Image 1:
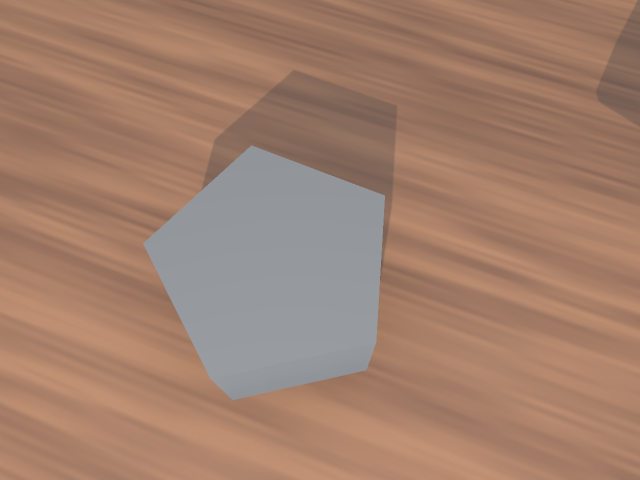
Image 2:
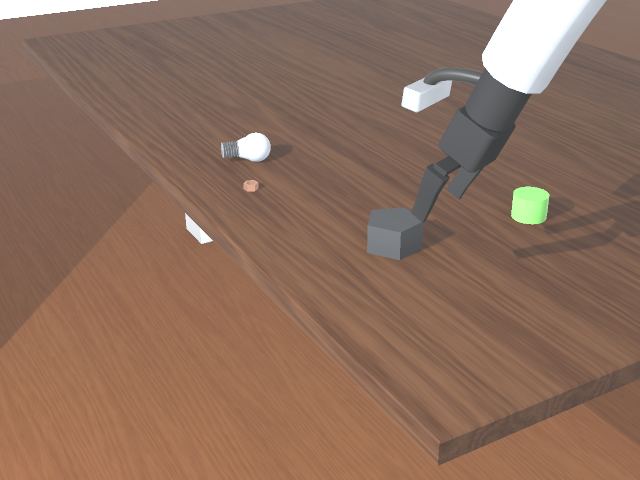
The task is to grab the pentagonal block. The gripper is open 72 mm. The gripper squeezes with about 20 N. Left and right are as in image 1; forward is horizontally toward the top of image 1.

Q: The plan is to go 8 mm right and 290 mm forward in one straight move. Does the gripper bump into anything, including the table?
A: No
